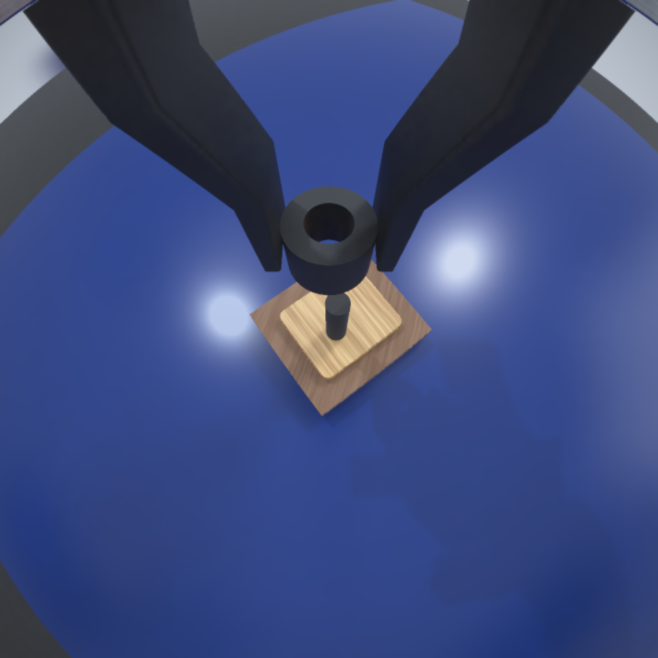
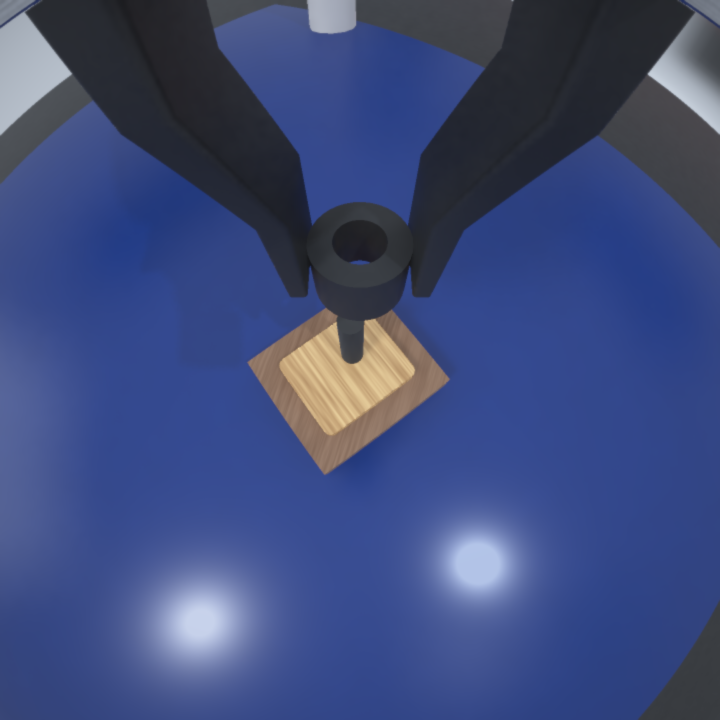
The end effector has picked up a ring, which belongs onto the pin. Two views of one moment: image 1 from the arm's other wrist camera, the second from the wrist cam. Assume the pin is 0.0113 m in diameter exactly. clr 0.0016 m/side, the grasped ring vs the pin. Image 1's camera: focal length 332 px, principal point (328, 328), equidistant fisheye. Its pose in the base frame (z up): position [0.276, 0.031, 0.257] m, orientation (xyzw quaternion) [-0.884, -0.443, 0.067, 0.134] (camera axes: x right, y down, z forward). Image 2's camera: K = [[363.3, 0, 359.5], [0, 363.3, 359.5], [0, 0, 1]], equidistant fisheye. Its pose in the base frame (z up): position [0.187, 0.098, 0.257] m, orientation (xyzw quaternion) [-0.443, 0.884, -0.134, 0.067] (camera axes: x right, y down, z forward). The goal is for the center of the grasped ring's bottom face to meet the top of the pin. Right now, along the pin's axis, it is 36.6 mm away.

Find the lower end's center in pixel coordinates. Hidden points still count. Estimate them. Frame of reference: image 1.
(329, 257)

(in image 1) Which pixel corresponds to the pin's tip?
(337, 303)

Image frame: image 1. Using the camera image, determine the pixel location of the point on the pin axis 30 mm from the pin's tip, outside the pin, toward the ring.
(340, 271)

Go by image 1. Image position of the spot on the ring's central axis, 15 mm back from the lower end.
(329, 233)

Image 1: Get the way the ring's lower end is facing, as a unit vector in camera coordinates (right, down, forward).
[0.00, 0.30, 0.96]

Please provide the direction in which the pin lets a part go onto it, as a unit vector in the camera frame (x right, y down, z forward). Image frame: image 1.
[0.00, 0.30, 0.96]

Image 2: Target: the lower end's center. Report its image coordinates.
(359, 280)

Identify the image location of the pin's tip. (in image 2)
(350, 321)

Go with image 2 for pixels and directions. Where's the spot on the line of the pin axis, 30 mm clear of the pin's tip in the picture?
(348, 285)

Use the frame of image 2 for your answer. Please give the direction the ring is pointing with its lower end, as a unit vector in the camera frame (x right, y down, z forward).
[0.00, 0.30, 0.96]

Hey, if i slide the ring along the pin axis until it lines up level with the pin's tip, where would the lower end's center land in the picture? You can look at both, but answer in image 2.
(359, 325)

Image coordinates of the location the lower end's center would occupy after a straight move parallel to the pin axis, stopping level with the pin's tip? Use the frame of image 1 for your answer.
(329, 299)

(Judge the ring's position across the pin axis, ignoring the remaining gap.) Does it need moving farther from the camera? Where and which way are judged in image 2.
Yes.

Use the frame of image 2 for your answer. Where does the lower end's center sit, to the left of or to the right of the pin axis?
Right

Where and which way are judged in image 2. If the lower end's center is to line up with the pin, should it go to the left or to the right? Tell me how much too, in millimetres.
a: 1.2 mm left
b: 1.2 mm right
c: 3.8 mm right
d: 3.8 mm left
d

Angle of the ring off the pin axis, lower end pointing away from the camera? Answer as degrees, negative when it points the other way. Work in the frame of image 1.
0
